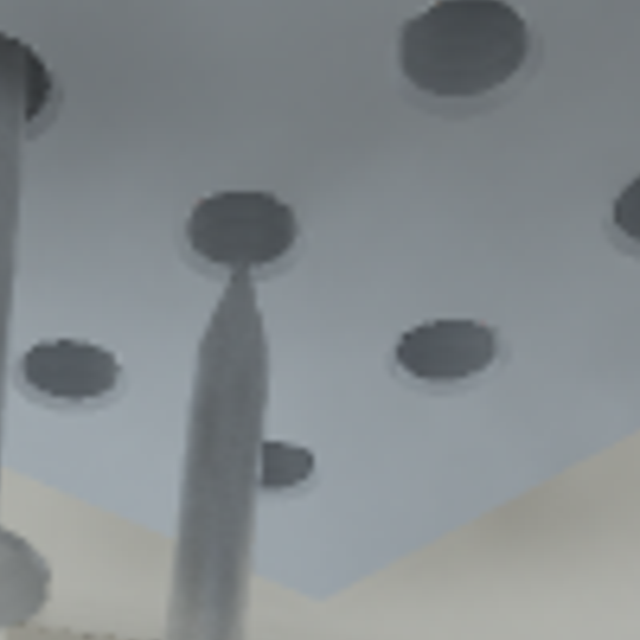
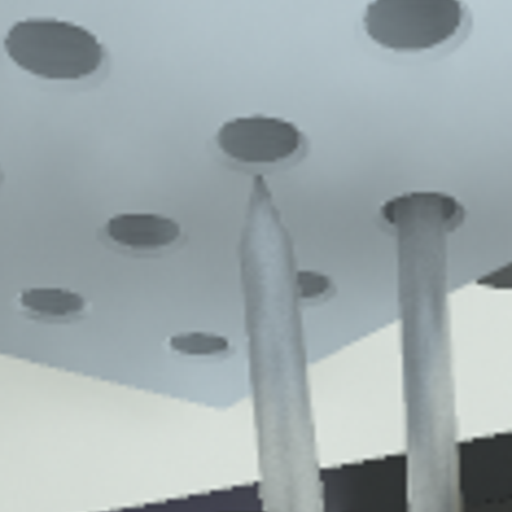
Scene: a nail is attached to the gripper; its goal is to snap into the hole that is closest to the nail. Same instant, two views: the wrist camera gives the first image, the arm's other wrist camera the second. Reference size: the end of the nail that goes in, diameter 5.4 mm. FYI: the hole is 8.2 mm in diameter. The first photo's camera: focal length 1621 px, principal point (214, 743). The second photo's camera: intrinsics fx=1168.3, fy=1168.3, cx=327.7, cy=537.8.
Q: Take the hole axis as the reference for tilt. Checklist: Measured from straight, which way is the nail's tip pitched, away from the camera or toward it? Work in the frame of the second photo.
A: The tip is pitched 3.0° away from the camera.

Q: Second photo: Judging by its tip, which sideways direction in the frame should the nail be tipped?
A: Right
